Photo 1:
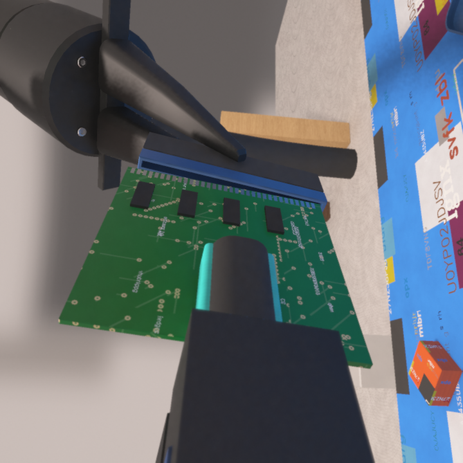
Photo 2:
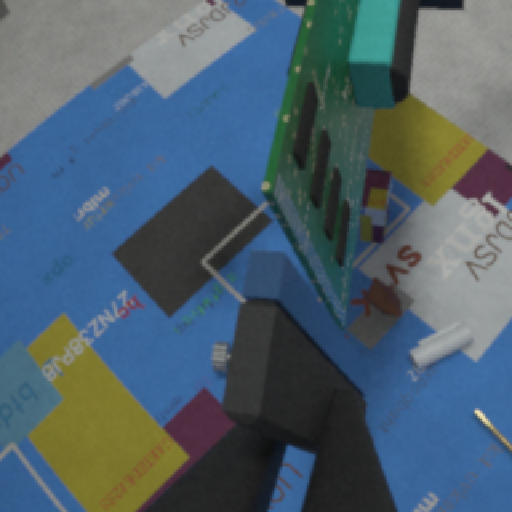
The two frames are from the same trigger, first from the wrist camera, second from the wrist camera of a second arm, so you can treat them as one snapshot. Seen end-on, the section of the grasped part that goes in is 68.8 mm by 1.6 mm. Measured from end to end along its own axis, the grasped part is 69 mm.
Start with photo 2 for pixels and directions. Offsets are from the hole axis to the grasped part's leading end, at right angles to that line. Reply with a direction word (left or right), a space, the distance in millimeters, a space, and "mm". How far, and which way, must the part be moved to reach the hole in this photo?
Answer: right 3.7 mm
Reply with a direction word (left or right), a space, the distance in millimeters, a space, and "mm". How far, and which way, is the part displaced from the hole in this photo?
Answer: left 3.7 mm
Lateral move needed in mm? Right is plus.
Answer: 3.7 mm
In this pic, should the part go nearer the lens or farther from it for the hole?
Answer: Farther
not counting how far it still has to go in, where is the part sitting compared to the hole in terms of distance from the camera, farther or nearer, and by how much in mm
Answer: nearer, 3.1 mm
